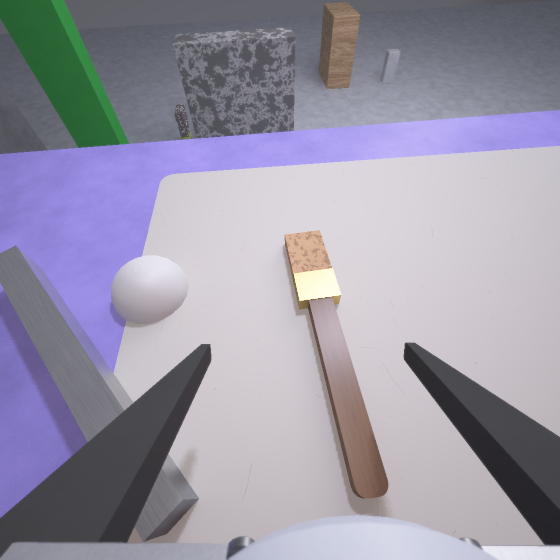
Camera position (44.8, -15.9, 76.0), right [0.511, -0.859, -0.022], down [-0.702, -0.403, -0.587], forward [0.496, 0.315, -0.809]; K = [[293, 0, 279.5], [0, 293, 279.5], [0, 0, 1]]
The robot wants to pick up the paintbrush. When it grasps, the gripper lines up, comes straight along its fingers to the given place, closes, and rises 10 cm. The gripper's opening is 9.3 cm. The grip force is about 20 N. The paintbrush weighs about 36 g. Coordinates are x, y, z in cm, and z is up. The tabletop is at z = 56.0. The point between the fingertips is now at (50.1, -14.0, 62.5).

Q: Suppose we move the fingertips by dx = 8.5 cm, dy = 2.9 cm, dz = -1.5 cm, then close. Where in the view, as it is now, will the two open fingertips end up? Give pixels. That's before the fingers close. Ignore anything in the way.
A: (259, 240) and (393, 238)

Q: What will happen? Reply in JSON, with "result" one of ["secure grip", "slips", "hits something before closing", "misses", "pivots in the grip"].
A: {"result": "misses"}

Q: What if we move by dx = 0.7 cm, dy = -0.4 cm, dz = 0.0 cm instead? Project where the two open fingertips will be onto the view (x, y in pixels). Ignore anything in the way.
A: (226, 342) and (416, 341)

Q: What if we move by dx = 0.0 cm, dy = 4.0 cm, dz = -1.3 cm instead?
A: (159, 327) and (324, 325)

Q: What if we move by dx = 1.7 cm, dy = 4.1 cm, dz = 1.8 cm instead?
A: (161, 272) and (345, 270)
